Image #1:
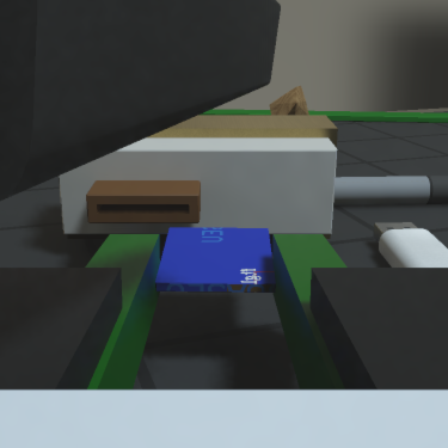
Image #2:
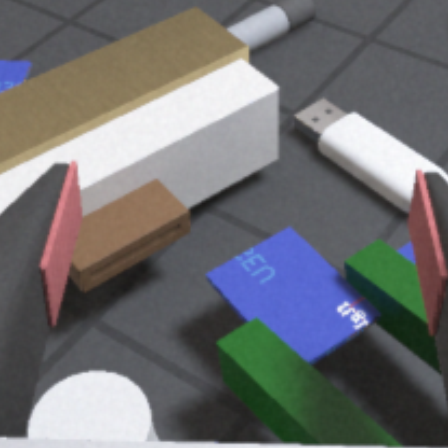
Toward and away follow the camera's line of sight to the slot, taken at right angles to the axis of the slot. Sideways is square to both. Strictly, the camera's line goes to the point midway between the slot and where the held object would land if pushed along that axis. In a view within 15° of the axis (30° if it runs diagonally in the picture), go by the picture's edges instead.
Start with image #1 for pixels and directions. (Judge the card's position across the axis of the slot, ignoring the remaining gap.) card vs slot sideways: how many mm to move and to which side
19.9 mm, left
